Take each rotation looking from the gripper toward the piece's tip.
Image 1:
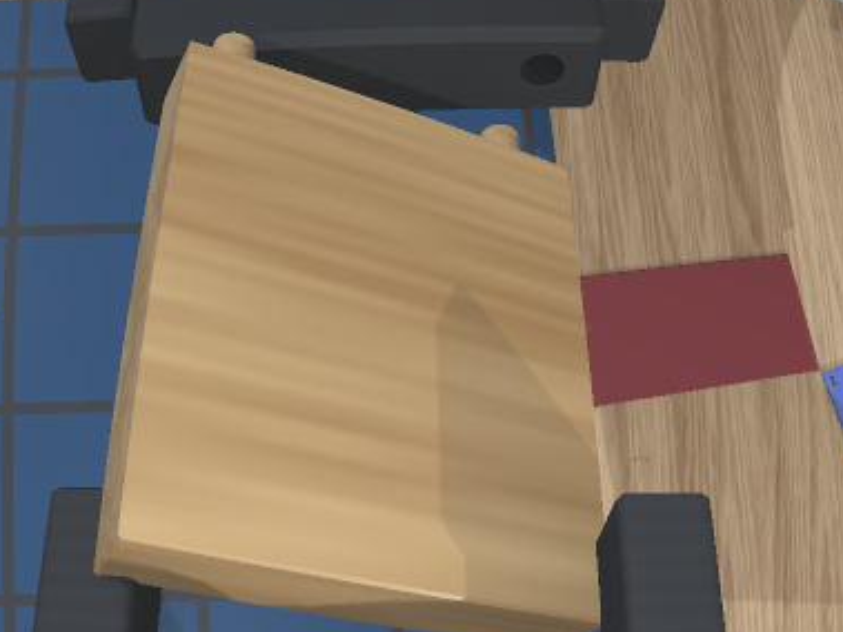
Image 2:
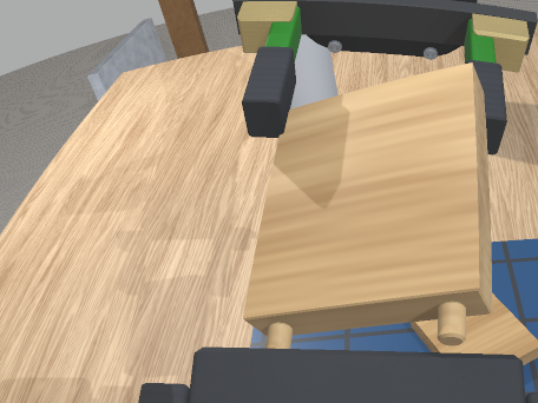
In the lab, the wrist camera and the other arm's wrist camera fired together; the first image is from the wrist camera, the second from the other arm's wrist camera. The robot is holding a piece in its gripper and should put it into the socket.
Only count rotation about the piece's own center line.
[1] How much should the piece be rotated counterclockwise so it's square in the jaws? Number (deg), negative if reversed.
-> 25

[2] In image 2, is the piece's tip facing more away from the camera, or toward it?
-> Toward
